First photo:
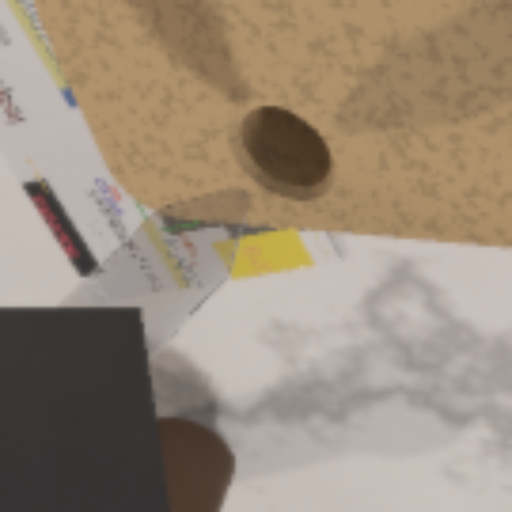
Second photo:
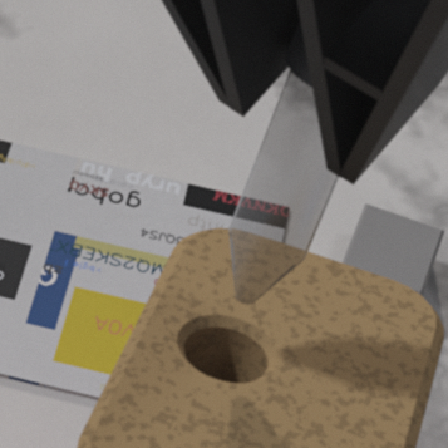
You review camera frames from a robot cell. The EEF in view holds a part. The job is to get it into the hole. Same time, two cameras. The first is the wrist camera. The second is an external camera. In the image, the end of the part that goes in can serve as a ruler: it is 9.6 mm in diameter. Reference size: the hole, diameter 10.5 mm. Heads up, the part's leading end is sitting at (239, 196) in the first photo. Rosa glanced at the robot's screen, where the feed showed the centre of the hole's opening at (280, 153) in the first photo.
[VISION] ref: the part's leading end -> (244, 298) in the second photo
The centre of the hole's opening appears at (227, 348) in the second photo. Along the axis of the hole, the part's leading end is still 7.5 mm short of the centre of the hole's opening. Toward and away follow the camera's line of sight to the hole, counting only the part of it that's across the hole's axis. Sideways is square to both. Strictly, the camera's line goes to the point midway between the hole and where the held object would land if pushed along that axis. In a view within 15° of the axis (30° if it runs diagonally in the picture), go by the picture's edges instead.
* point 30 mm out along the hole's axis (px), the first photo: (129, 354)
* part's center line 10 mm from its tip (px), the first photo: (182, 254)
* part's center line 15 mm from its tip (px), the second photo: (285, 197)
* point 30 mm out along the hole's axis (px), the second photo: (285, 147)
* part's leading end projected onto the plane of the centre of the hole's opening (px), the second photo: (231, 345)
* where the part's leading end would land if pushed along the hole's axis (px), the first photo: (274, 151)

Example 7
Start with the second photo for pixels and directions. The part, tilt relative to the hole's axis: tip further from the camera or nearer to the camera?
nearer

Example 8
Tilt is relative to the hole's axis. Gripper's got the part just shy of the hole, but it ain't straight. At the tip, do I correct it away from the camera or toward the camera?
Away

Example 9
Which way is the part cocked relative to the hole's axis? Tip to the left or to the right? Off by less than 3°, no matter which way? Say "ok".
left

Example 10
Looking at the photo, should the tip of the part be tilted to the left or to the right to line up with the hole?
To the right.

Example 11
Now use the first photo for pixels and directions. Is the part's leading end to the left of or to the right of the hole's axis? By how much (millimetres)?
0.7 mm left
